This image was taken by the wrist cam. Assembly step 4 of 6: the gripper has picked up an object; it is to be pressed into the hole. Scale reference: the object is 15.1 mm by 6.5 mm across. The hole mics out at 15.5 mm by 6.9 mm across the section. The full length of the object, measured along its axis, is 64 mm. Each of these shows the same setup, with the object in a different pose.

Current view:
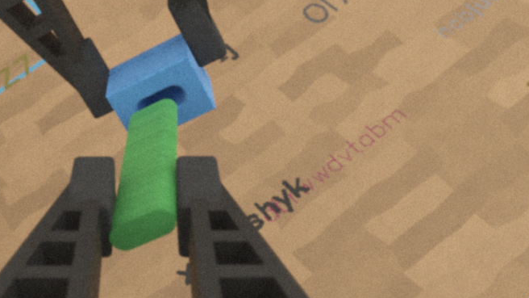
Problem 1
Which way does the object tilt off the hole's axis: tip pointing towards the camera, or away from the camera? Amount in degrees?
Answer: away, 3 degrees

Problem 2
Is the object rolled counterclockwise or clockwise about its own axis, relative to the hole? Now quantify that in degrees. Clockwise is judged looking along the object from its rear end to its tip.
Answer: 0 degrees

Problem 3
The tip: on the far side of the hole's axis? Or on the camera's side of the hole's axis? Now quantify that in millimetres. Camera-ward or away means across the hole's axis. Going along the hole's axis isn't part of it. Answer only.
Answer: far side, 2.4 mm

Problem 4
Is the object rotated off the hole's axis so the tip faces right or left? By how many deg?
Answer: right, 2 degrees
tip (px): (153, 115)
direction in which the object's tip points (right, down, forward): [0.04, -0.42, 0.90]

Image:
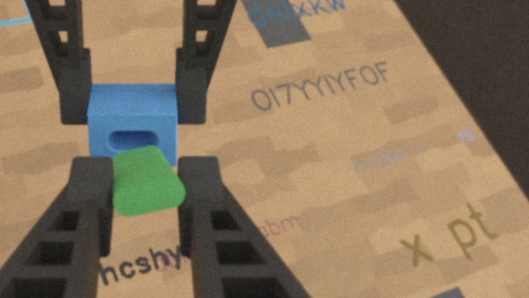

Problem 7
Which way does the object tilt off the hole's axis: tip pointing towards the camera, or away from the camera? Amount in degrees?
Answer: away, 23 degrees

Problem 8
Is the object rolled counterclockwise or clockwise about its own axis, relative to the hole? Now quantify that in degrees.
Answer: counterclockwise, 11 degrees

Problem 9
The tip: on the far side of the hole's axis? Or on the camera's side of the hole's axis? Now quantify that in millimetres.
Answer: far side, 1.9 mm

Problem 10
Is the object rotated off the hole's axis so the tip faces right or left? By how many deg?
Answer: left, 2 degrees
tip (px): (137, 159)
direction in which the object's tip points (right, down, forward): [-0.06, -0.11, 0.99]

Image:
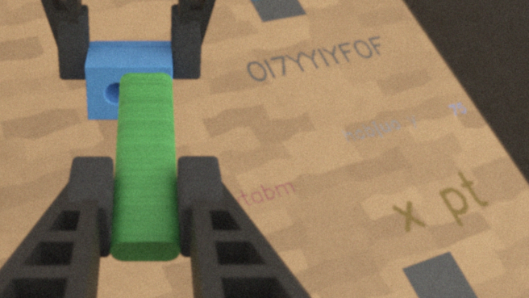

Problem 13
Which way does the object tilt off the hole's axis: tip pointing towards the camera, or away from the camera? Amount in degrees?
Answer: towards, 11 degrees

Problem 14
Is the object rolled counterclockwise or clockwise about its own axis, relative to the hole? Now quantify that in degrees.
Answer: 0 degrees

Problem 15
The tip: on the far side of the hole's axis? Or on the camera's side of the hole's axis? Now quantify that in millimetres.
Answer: camera's side, 11.8 mm

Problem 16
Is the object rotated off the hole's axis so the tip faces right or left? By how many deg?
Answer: 0 degrees
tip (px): (146, 81)
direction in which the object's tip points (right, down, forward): [0.00, -0.65, 0.76]

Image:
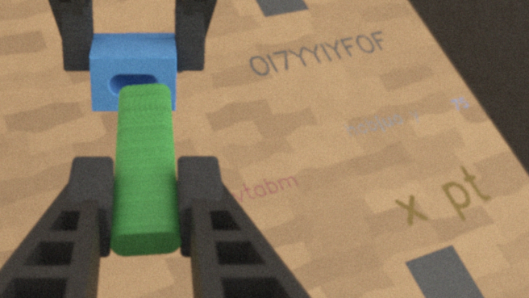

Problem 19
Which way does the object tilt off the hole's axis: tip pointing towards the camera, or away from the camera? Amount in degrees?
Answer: towards, 6 degrees

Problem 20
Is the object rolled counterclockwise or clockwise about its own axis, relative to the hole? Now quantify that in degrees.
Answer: counterclockwise, 4 degrees

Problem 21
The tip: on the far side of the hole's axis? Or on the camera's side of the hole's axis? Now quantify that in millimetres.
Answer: camera's side, 5.3 mm

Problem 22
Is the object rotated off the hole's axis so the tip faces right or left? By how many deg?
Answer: left, 1 degree
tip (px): (144, 94)
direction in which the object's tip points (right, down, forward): [-0.01, -0.57, 0.82]

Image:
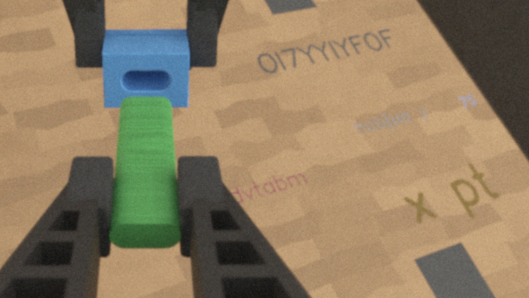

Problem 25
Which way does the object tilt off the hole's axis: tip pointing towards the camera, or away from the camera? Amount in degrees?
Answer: 0 degrees

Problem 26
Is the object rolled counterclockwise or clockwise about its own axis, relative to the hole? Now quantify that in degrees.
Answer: 0 degrees

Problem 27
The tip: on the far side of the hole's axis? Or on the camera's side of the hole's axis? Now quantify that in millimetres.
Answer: 0.0 mm

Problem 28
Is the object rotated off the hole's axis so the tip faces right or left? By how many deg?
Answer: 0 degrees
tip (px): (145, 106)
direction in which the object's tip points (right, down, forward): [0.00, -0.48, 0.88]

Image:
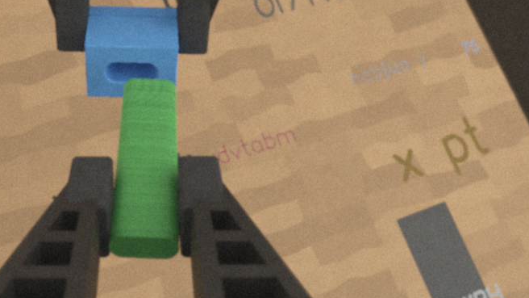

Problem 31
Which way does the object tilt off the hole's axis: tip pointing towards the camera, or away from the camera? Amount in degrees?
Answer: away, 4 degrees

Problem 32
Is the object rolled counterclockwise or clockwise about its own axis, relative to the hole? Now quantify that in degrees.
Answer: clockwise, 1 degree

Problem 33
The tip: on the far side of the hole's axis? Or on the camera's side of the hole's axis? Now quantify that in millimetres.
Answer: camera's side, 1.1 mm

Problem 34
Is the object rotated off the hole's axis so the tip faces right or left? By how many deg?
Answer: right, 1 degree
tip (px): (149, 88)
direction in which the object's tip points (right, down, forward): [0.02, -0.60, 0.80]
